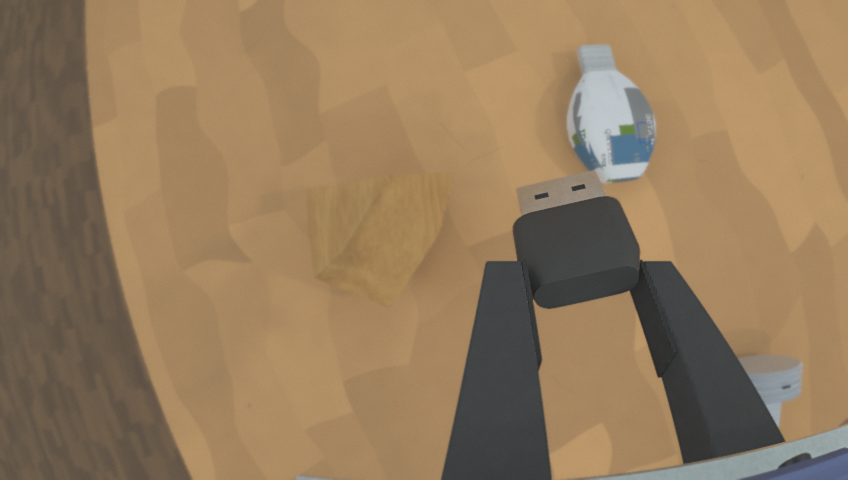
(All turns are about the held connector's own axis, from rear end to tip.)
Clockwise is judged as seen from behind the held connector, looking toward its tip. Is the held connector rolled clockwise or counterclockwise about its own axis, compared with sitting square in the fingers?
counterclockwise
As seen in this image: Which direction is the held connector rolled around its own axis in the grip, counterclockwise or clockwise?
counterclockwise
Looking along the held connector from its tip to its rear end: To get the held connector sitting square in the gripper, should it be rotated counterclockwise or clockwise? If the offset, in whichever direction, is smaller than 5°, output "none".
counterclockwise
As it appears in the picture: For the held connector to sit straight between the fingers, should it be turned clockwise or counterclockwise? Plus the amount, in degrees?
clockwise, 17°
